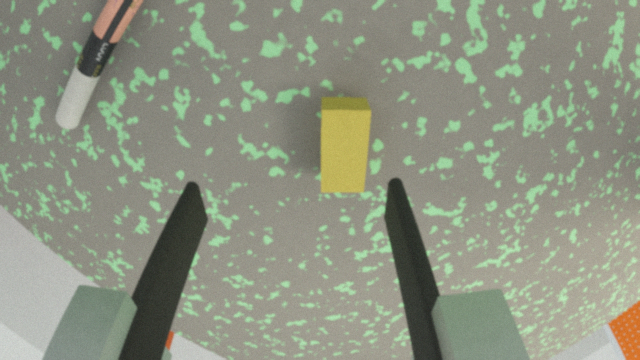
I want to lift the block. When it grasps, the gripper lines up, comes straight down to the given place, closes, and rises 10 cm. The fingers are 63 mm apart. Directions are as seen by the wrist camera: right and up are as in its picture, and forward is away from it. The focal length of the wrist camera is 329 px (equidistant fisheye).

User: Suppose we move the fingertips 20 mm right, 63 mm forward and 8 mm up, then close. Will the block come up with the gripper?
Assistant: Yes

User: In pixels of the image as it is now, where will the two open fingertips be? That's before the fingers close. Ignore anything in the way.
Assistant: [281, 179] and [399, 176]

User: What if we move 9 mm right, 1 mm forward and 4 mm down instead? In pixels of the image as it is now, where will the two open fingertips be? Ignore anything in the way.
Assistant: [229, 213] and [410, 210]

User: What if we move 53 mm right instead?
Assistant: [355, 203] and [517, 198]

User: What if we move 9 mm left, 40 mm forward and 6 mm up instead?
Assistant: [214, 183] and [349, 181]

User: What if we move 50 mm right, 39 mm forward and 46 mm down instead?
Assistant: [338, 294] and [462, 285]
